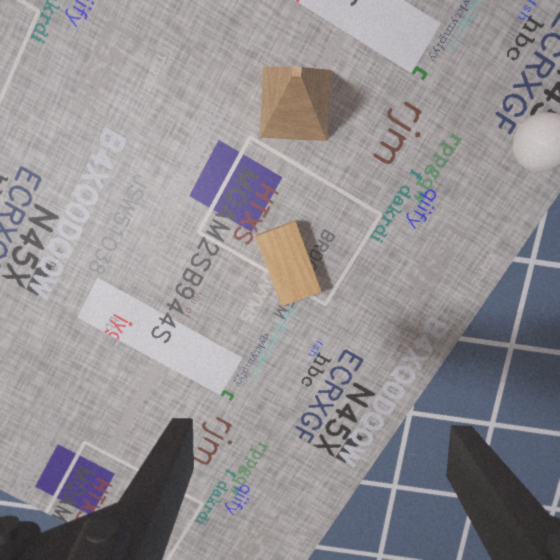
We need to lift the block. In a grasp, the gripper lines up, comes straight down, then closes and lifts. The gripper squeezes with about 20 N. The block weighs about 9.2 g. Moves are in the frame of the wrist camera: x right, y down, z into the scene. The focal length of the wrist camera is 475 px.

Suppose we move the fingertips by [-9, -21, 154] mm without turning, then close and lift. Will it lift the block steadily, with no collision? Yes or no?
No
